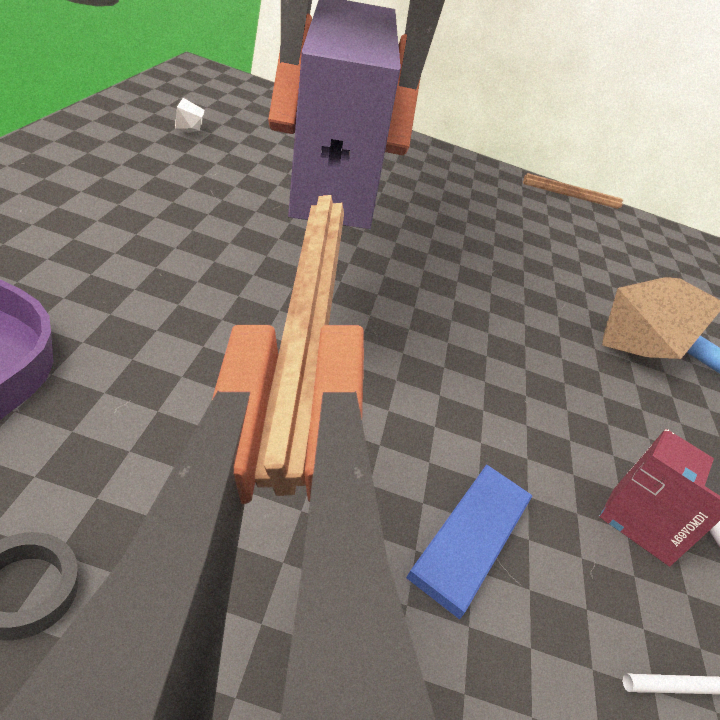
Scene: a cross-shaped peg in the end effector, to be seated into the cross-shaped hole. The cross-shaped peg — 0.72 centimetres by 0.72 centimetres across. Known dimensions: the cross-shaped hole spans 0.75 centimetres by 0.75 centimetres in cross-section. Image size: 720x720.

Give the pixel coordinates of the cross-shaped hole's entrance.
[335, 153]
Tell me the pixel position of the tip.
[327, 208]
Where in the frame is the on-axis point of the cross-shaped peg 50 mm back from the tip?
[301, 357]
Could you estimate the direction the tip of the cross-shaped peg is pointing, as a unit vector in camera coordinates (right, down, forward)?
[0.05, -0.68, 0.73]
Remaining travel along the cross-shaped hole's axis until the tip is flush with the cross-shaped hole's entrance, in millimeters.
26 mm
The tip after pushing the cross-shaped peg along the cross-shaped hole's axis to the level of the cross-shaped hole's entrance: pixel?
[334, 160]
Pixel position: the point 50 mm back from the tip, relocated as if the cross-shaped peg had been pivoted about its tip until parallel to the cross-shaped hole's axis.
[309, 352]
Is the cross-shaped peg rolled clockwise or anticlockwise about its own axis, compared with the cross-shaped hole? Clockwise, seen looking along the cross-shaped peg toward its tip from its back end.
anticlockwise
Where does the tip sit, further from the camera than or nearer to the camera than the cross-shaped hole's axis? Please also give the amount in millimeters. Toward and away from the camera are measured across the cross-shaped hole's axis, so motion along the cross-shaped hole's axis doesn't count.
further, 2 mm
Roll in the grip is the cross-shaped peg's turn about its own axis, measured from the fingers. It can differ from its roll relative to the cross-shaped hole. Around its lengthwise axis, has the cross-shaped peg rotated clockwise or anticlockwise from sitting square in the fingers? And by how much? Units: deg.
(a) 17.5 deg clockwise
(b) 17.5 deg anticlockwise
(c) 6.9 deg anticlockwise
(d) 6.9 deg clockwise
c
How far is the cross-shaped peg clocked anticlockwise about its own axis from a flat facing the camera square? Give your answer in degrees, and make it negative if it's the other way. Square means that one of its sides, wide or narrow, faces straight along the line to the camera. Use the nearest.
18.8
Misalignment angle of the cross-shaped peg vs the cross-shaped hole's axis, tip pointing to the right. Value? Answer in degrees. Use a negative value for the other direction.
1.4
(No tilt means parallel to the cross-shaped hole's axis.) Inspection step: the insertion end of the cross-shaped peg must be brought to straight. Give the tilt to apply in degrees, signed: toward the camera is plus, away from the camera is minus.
-1.5°
